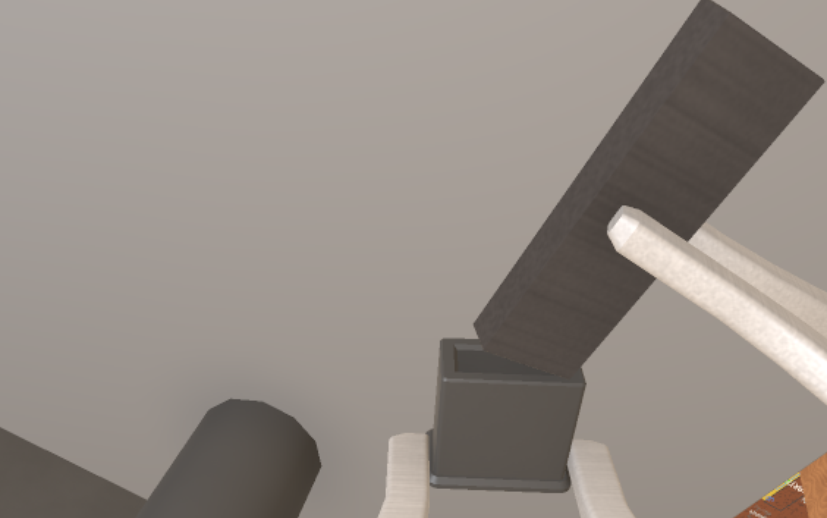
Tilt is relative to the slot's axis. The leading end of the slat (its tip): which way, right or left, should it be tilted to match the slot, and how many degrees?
Right, 26°
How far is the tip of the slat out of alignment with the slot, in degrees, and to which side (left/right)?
26 degrees, left
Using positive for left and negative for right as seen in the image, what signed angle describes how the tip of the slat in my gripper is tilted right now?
26°
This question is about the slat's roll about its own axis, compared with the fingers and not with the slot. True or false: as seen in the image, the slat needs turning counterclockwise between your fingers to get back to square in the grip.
False
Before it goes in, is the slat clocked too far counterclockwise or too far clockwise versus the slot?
counterclockwise
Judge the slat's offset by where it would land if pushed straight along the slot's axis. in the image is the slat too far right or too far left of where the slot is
too far right
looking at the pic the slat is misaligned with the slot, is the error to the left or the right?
to the right
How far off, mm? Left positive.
-1.5 mm
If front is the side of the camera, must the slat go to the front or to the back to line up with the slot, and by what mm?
To the back, 5.3 mm.
